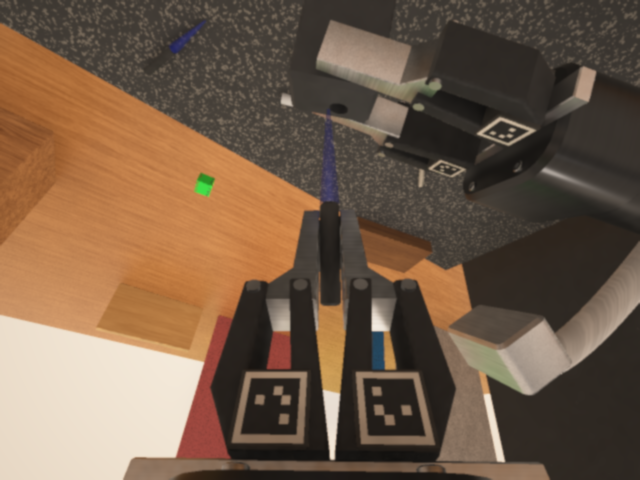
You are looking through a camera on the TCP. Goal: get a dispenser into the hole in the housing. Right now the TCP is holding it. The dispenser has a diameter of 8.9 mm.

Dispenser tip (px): [328, 109]
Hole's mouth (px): [338, 108]
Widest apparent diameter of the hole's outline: 19 px
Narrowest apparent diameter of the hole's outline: 10 px
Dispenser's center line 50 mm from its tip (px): [329, 209]
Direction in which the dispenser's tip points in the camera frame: [-0.01, -0.98, 0.18]
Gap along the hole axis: 2.1 mm
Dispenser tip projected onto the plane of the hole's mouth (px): [329, 105]
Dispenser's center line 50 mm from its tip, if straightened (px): [308, 210]

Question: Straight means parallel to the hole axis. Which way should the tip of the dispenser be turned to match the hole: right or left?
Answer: Right

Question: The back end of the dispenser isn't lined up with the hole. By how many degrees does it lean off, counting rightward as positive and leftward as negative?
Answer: +11°

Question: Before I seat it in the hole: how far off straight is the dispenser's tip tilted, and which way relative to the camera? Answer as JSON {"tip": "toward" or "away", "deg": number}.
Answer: {"tip": "away", "deg": 6}

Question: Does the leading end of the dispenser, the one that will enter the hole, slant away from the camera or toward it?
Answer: away
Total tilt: 12°
